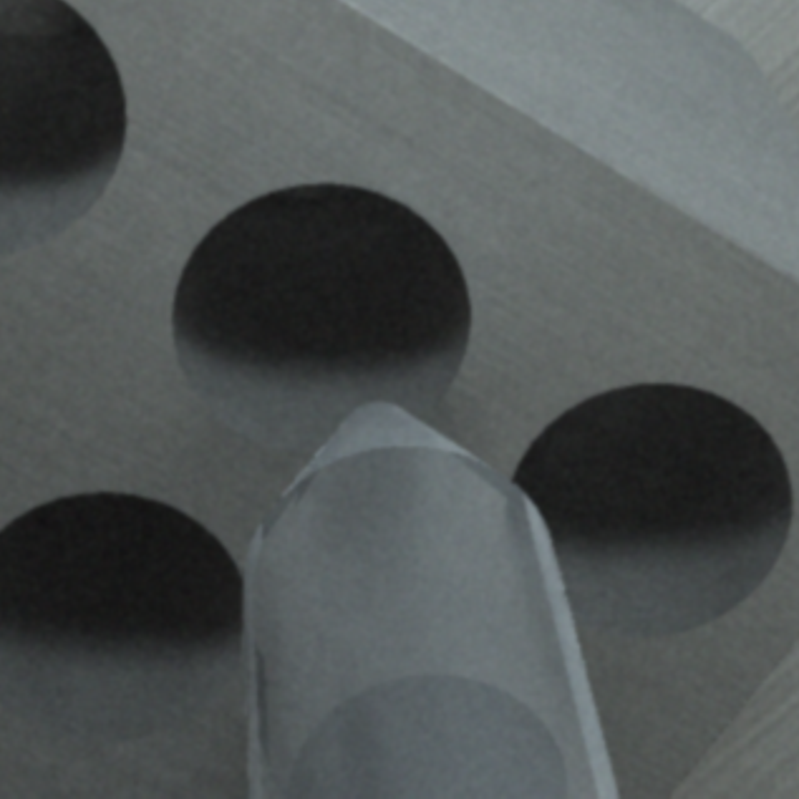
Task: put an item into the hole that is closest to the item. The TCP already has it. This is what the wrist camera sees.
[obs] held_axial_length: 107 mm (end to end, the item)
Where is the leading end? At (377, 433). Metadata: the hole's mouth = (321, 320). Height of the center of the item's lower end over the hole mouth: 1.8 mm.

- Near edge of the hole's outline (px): (310, 183)
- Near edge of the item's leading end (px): (374, 402)
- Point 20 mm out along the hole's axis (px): (329, 456)
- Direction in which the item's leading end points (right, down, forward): [-0.07, -0.31, 0.95]
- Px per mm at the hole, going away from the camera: 11.7
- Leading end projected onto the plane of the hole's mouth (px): (376, 421)
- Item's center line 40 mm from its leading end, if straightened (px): (409, 771)

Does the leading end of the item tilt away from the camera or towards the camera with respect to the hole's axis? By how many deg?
Towards, 1°

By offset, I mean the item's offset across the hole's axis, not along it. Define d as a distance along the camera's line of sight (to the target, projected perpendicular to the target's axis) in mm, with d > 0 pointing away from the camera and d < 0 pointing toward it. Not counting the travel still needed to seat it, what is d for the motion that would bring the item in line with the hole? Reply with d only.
-9.0

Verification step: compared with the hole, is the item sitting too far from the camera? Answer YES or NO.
YES
